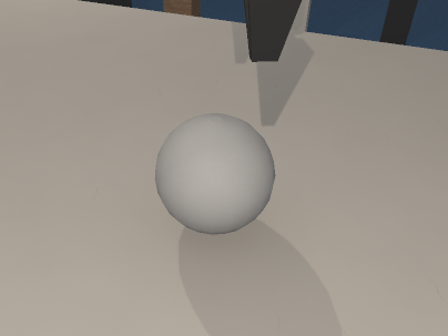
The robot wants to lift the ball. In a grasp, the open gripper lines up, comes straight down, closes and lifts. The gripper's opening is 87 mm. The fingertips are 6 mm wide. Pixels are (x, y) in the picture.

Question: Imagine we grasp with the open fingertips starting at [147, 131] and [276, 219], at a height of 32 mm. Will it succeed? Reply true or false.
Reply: true
